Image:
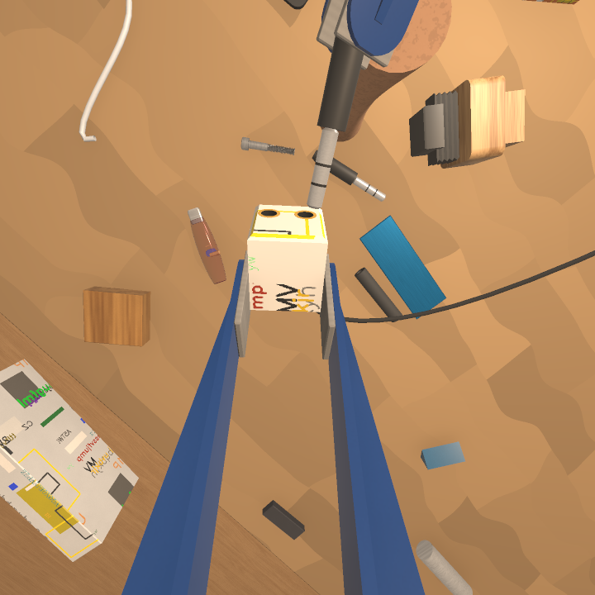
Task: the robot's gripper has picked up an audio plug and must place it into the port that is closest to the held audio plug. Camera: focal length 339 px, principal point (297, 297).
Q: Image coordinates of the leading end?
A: (313, 207)
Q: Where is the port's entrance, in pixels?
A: (305, 214)
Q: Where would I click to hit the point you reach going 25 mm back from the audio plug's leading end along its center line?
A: (328, 142)
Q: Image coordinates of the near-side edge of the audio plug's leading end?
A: (313, 208)
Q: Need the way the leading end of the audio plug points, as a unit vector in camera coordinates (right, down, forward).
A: [-0.20, 0.88, 0.43]
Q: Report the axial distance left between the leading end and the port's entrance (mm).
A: 4.9
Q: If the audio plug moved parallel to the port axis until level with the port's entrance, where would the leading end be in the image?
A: (312, 218)
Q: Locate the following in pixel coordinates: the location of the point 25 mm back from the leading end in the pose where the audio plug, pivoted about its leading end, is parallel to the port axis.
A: (318, 142)
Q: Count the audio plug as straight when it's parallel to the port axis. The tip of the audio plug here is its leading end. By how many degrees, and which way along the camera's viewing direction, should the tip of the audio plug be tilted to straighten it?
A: 10° away from the camera
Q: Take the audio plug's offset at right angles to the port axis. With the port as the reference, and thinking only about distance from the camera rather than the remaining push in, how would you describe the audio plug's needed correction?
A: Further from the camera
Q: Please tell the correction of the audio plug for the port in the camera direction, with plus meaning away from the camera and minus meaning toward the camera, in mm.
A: +3.8 mm
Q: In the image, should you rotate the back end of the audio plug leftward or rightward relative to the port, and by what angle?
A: Leftward, 8°
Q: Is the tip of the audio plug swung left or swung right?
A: It's swung left.
